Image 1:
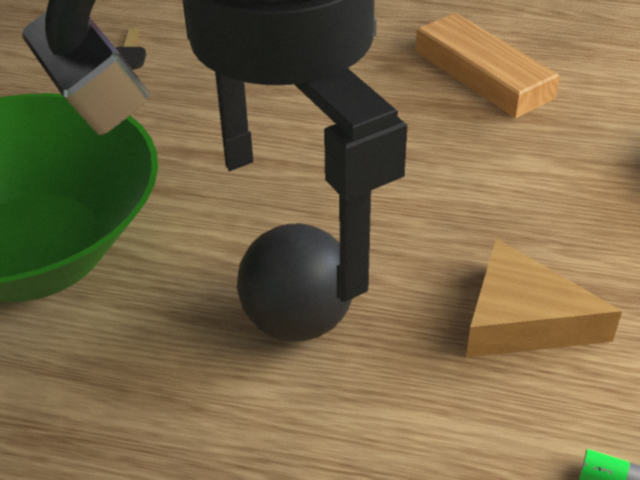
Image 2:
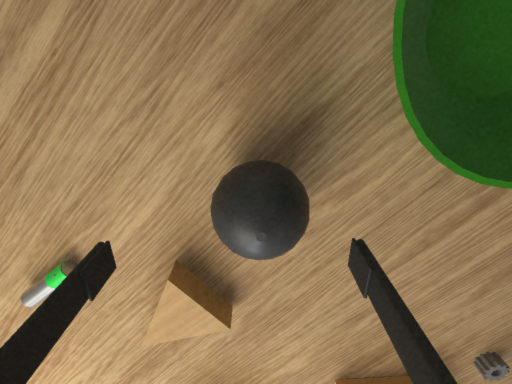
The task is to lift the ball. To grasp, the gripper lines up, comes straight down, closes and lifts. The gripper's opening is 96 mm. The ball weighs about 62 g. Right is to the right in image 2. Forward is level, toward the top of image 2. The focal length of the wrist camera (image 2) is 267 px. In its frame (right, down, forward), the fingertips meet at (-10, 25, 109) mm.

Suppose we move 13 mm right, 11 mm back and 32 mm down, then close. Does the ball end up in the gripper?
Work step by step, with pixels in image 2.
Open fingertips: (170, 233) and (351, 231)
Their height above the table: 49 mm
Way in: clear.
The fingers overlap it by 9 mm from their tips.
They meet a corner or a slope.
That's too steep for friction to hold.
Answer: No

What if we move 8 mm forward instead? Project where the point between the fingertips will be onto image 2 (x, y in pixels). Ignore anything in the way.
(230, 236)

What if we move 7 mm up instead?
(230, 264)

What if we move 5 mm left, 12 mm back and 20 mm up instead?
(215, 315)

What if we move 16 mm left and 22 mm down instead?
(201, 225)
